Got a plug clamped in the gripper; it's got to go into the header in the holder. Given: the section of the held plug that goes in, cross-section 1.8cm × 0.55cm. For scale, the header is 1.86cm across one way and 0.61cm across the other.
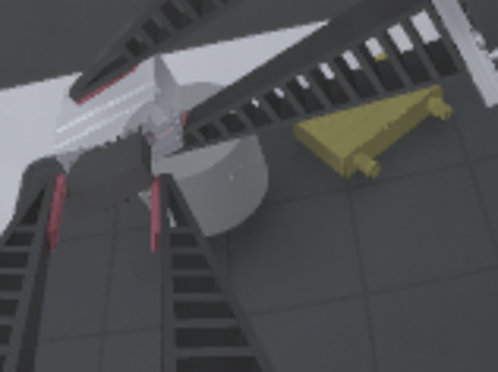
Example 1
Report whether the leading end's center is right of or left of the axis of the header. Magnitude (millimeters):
left, 1.4 mm

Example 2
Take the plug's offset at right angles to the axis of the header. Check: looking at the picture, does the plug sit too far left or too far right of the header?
Too far left

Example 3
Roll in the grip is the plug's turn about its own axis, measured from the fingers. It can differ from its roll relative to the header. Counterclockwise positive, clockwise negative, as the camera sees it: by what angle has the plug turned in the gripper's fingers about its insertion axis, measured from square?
29°

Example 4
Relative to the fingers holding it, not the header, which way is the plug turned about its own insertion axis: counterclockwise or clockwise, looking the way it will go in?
Counterclockwise

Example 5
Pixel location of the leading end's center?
(110,155)

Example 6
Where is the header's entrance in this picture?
(117,149)

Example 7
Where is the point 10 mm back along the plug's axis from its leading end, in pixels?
(108,181)

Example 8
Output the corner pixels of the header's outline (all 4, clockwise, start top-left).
(76,156), (145,121), (159,141), (90,175)

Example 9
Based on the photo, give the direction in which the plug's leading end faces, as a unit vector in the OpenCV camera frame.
[0.01, -0.50, 0.86]

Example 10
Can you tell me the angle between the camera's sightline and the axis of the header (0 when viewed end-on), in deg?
32°

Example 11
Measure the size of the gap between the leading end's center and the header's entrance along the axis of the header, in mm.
7.3 mm

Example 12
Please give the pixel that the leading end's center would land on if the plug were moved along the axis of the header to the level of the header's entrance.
(111,138)

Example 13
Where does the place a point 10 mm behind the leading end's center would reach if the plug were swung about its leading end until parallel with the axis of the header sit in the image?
(108,181)

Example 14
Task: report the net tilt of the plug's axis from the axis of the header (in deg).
0°
